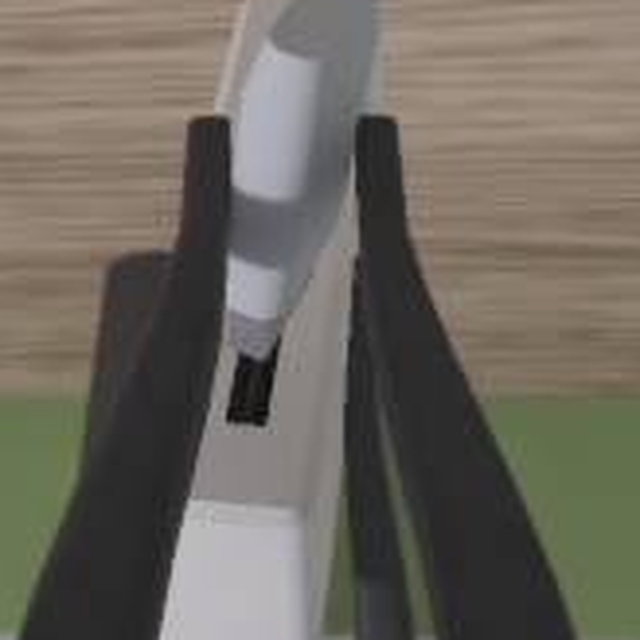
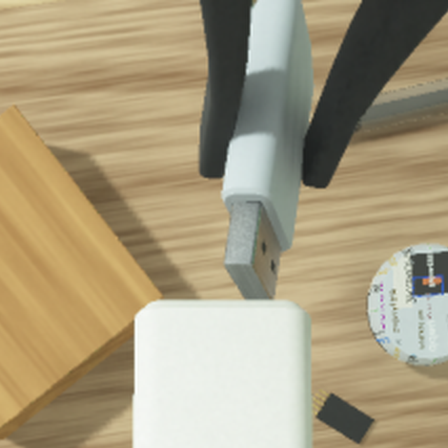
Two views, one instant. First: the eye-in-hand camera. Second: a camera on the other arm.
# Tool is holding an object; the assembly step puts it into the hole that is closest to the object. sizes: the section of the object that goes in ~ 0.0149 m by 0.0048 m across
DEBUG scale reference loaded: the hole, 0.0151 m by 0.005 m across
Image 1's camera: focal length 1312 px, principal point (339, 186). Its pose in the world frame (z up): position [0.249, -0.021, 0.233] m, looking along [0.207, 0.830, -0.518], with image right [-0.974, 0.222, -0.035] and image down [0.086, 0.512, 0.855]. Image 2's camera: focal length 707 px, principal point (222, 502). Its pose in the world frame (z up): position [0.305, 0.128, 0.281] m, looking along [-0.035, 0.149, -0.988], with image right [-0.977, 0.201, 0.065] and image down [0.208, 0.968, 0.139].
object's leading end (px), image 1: (271, 310)
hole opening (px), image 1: (254, 373)
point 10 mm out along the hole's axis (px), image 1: (251, 321)
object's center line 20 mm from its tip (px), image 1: (291, 194)
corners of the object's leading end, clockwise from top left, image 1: (278, 260), (314, 274), (263, 363), (225, 347)
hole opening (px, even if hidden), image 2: (236, 346)
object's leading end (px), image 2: (249, 286)
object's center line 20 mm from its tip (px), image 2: (266, 167)
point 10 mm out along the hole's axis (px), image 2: (236, 284)
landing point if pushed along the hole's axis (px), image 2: (249, 349)
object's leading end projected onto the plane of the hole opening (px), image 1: (274, 363)
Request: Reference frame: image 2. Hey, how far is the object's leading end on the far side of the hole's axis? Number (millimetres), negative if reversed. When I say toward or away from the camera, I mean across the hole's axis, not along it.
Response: 2
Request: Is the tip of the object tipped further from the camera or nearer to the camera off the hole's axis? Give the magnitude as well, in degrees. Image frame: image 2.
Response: 0 deg
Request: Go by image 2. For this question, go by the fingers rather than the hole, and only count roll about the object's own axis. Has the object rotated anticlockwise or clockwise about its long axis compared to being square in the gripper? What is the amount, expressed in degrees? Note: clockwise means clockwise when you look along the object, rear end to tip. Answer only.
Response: 24 deg clockwise
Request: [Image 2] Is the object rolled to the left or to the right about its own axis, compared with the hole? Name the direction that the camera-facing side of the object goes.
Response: left
